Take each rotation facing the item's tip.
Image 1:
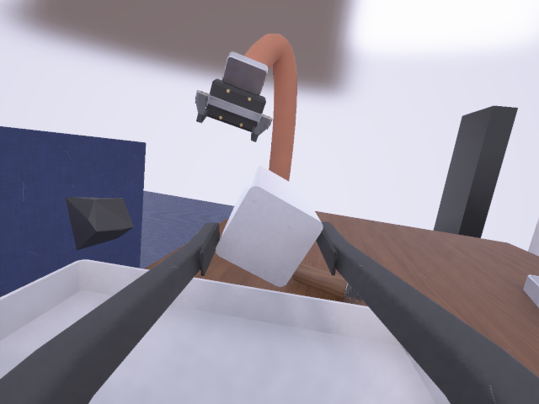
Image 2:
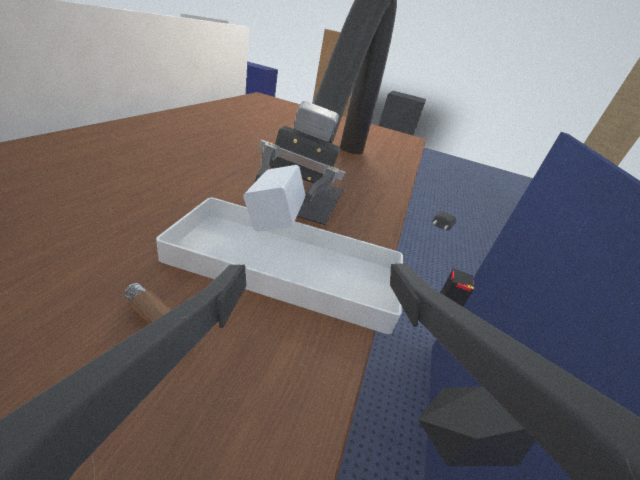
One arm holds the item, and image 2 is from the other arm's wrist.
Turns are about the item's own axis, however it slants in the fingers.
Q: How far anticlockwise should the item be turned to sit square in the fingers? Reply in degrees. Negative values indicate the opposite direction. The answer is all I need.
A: -30
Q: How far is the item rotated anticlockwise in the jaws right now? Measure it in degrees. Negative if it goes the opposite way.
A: 30
